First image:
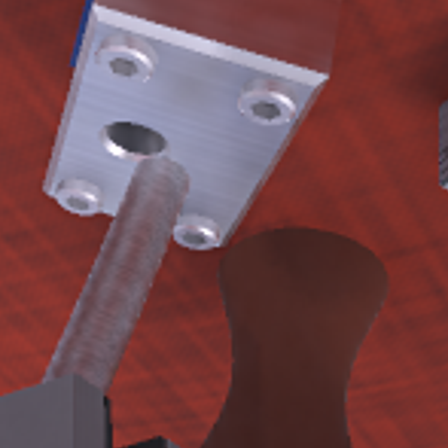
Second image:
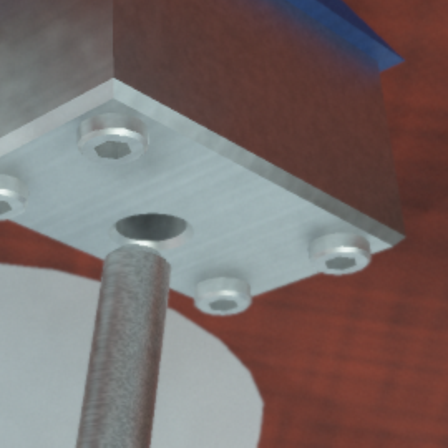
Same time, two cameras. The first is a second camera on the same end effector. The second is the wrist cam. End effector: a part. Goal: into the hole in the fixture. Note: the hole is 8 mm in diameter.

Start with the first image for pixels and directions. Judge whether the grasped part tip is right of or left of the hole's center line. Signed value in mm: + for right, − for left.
+4.7
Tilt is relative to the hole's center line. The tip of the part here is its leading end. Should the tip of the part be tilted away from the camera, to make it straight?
No
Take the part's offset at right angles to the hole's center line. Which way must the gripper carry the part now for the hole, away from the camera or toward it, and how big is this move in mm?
Away from the camera, 6.4 mm.
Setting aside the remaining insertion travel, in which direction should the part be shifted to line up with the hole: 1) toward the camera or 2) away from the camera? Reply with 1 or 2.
2
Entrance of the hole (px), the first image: [134, 143]
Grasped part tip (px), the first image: [166, 168]
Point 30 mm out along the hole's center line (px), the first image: [71, 352]
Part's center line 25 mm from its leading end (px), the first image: [96, 337]
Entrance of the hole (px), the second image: [151, 232]
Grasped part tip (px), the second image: [139, 253]
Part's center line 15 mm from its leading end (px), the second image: [119, 396]
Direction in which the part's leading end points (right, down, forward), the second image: [0.16, -0.80, 0.58]
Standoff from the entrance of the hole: 6.1 mm
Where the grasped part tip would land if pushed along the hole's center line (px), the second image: [138, 200]
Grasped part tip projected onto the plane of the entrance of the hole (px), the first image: [177, 127]
